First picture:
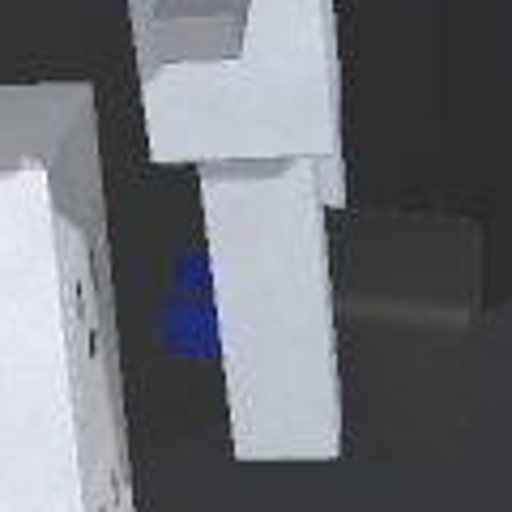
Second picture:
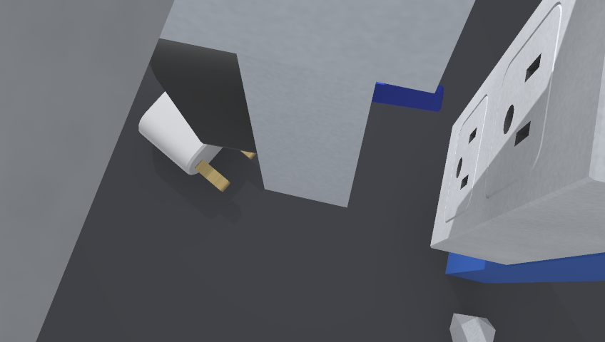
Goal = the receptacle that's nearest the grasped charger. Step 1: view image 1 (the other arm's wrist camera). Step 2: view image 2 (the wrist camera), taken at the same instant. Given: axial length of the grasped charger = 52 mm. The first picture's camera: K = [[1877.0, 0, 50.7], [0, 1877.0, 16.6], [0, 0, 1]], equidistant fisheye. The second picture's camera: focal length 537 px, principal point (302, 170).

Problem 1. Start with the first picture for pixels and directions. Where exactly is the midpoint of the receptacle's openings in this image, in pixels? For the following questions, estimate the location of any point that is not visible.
(89, 312)
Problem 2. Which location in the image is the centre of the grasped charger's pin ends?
(168, 314)
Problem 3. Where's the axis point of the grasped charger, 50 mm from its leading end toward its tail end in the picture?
(459, 343)
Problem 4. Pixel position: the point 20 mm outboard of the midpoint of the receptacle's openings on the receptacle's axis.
(203, 311)
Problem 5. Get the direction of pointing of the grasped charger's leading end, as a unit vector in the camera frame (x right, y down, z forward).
[-0.98, -0.08, 0.18]
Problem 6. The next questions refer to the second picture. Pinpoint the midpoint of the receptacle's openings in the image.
(518, 110)
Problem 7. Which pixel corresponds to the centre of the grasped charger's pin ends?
(445, 84)
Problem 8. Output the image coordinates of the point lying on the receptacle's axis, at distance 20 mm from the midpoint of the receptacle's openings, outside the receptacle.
(412, 89)
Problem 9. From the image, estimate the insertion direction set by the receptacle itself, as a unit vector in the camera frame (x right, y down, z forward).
[0.97, 0.21, -0.11]
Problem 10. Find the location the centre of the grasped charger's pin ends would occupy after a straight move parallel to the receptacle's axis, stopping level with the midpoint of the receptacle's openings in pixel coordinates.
(520, 99)
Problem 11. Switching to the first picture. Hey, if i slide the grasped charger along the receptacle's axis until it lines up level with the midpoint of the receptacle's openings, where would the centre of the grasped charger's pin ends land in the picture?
(87, 315)
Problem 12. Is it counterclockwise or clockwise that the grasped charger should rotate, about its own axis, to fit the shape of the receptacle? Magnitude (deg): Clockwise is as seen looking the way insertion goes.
Clockwise, 10°
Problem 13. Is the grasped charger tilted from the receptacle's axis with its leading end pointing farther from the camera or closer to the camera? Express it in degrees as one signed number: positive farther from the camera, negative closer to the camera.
-3
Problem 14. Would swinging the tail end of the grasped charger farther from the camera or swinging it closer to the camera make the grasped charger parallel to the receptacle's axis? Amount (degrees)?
Closer, 3°
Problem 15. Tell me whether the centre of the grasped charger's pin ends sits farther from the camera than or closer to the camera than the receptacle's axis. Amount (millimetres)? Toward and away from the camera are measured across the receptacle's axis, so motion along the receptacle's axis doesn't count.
Closer, 2.0 mm
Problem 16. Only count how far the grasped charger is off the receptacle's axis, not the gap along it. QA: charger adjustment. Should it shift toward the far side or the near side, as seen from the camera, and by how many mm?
Far side, 2.0 mm
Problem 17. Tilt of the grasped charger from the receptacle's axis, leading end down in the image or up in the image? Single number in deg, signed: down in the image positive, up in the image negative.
-7
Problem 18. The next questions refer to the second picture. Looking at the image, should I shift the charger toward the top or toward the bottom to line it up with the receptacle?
Shift it toward the bottom of the image.
